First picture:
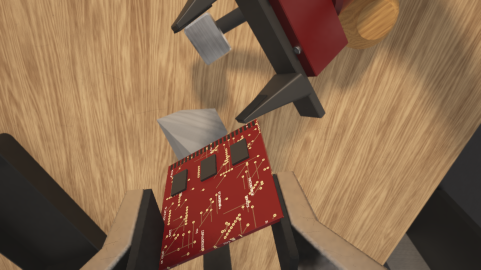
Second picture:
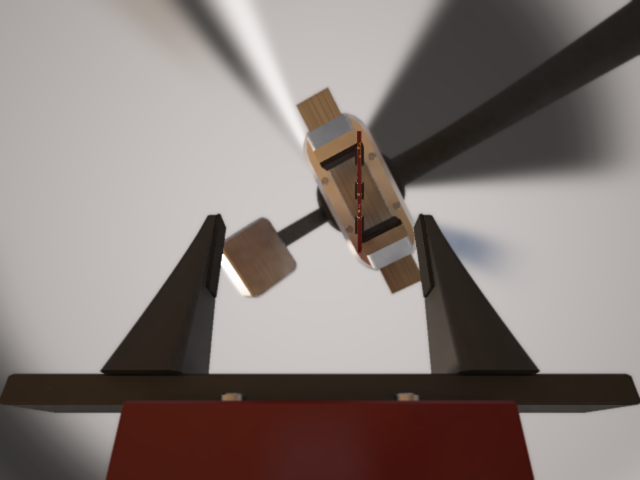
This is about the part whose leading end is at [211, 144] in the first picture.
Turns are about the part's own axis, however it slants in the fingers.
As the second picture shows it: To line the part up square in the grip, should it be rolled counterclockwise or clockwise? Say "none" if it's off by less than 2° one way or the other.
Counterclockwise

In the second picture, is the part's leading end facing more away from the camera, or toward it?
Toward
